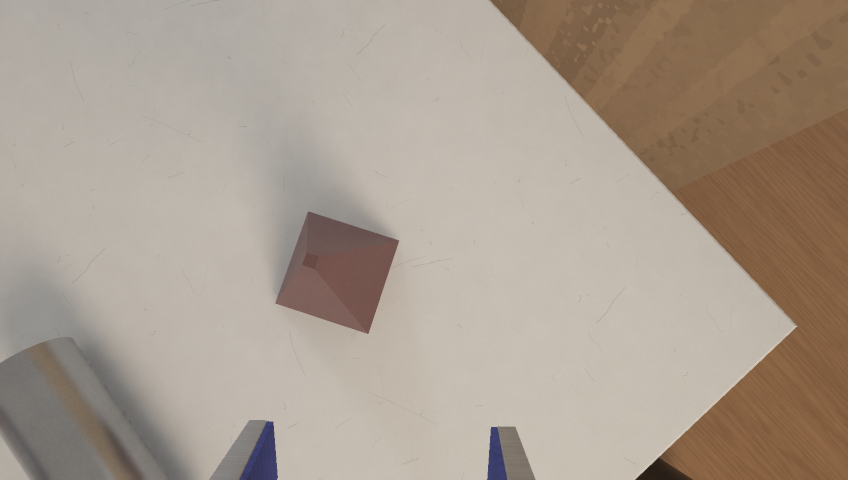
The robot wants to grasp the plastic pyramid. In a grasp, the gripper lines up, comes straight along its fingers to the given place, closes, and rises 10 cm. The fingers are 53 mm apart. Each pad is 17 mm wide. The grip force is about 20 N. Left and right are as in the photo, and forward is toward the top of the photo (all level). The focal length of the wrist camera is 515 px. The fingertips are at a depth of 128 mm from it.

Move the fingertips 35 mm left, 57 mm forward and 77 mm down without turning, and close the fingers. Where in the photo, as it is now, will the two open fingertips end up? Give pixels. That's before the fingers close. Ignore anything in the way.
[250, 253] and [378, 256]

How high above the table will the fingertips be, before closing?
45 mm

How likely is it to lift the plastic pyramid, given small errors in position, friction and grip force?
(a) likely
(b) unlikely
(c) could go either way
a

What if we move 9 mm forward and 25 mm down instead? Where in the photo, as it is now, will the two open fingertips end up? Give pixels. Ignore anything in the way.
[301, 396] and [478, 401]

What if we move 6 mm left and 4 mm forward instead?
[253, 434] and [465, 440]
